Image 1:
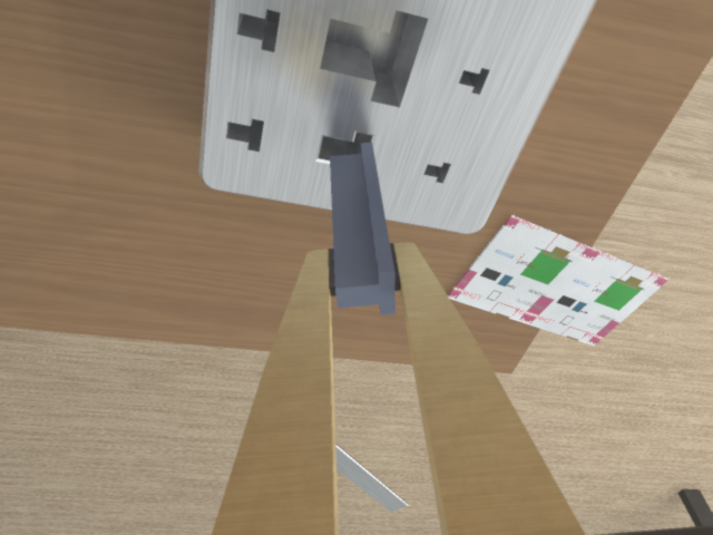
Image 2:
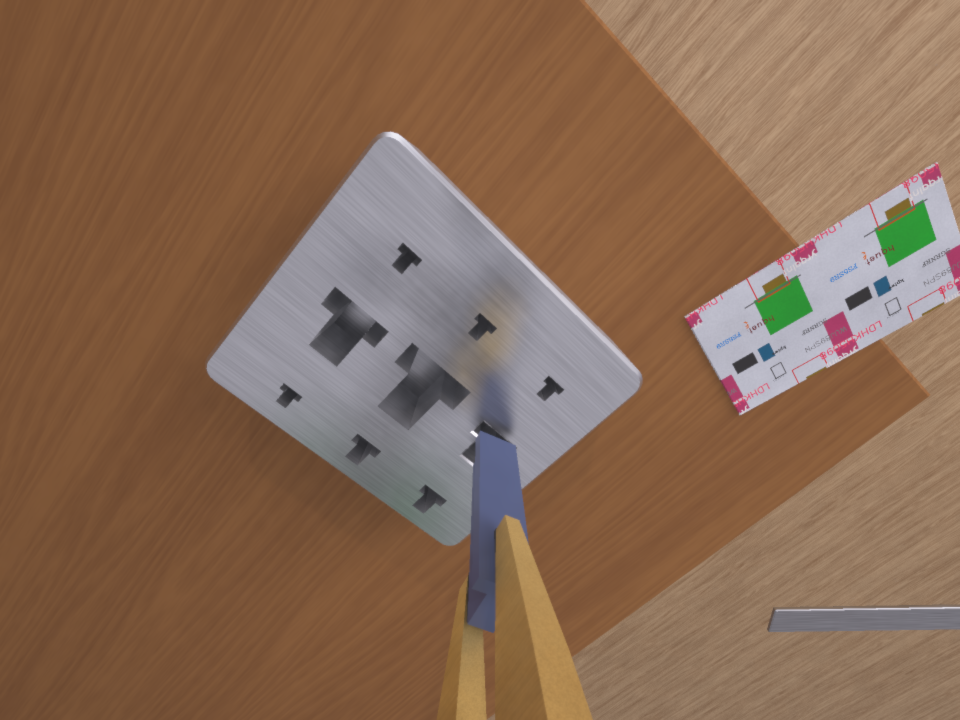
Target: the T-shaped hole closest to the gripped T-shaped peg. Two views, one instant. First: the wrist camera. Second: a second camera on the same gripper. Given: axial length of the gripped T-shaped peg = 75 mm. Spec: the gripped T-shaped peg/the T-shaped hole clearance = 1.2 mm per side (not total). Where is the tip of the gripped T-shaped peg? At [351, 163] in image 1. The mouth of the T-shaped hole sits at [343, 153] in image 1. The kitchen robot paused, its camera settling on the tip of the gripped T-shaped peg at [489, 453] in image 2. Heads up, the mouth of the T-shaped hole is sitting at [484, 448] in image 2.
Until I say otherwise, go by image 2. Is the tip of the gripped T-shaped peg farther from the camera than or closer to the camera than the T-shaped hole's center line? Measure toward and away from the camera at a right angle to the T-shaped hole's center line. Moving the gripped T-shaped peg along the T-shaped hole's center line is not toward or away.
Closer
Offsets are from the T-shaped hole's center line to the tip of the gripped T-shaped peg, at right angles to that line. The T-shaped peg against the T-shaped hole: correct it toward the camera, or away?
away
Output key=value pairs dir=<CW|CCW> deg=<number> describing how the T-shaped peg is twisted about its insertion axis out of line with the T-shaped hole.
dir=CCW deg=18
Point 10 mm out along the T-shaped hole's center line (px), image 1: [345, 165]
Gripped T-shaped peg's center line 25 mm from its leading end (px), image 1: [355, 198]
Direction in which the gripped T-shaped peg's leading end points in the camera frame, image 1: [-0.05, -0.65, 0.75]
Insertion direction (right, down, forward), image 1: [-0.05, -0.65, 0.76]
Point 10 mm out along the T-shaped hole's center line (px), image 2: [484, 461]
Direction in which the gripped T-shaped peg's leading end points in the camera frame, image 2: [0.01, -0.36, 0.93]
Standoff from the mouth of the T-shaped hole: 7 mm
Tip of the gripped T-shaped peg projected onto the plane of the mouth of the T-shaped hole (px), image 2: [489, 444]
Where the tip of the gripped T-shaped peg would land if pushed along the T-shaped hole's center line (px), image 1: [350, 155]
